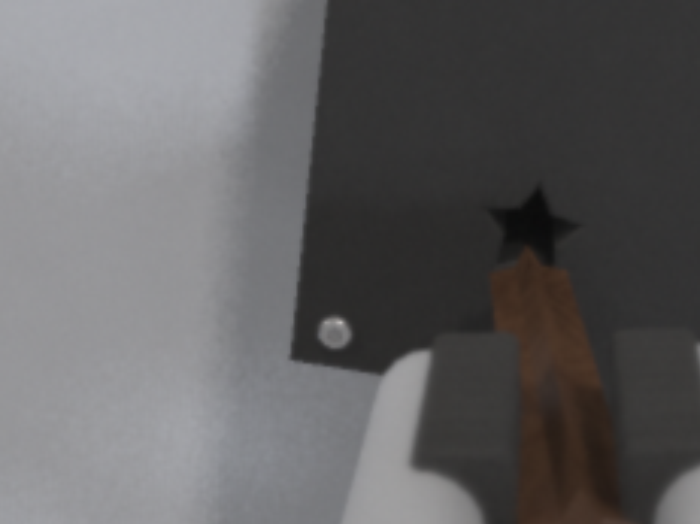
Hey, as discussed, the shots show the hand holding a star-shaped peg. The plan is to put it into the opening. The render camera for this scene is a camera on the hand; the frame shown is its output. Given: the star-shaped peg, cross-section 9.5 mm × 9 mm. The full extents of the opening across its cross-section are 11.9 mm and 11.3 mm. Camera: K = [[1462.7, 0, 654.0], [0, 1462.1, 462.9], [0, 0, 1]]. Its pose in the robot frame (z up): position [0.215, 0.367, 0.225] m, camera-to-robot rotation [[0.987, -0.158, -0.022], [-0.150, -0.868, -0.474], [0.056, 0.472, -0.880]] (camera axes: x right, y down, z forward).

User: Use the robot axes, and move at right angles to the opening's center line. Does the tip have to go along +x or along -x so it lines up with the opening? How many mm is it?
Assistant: 1.0 mm +x
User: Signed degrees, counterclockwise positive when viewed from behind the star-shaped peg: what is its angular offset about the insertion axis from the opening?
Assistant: +12
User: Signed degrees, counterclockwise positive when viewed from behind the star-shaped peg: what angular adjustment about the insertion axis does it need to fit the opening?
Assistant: -12
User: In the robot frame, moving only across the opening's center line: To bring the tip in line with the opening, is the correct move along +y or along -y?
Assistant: +y
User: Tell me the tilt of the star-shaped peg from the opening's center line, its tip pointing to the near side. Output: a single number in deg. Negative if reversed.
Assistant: -6
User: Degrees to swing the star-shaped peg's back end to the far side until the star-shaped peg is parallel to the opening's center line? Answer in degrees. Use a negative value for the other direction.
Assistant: 6
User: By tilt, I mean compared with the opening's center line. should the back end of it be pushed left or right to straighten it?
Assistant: left
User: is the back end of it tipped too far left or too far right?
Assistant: right
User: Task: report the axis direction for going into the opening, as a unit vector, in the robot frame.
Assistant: [0.00, 0.00, -1.00]
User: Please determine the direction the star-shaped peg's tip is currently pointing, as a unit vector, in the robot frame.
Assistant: [-0.09, -0.09, -0.99]
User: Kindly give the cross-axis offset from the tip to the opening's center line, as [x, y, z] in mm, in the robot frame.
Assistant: [1.0, 4.1, 0.0]
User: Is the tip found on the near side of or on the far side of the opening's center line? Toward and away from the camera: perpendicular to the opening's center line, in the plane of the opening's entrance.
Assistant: far side
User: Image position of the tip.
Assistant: (528, 283)
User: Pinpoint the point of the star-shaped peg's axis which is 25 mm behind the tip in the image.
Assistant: (541, 344)
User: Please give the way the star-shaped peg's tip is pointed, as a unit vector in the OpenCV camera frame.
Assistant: [-0.13, -0.38, 0.92]
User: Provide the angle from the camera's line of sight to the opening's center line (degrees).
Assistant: 19
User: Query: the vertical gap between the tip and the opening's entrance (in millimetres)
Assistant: 6.4
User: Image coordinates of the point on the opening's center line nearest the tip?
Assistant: (530, 251)
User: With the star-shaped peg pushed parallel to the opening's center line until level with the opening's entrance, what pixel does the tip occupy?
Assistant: (529, 265)
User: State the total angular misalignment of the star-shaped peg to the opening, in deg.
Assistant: 7
